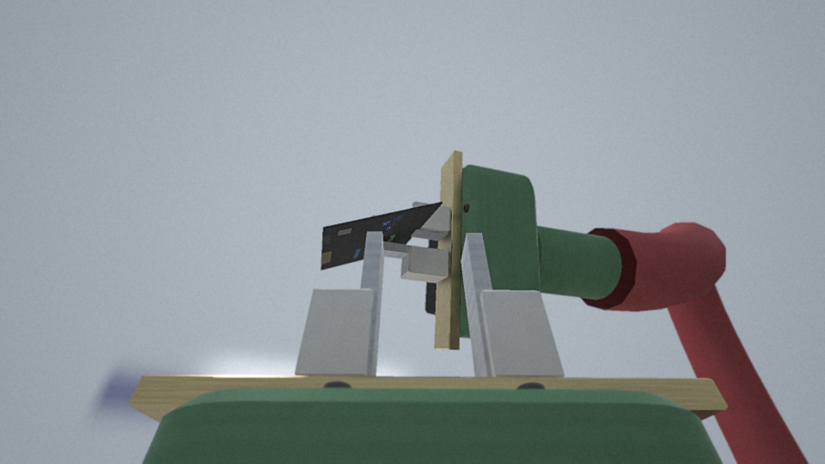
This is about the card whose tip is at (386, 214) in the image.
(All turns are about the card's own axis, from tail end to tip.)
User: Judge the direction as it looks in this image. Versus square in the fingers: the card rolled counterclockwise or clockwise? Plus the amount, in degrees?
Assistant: counterclockwise, 21.7°

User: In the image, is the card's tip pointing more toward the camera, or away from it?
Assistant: toward

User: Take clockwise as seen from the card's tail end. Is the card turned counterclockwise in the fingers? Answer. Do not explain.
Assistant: no

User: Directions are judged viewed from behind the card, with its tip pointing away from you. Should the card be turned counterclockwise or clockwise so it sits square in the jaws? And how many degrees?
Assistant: counterclockwise, 21.7°

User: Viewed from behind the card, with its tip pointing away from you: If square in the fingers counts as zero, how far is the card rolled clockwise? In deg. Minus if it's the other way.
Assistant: 21.7
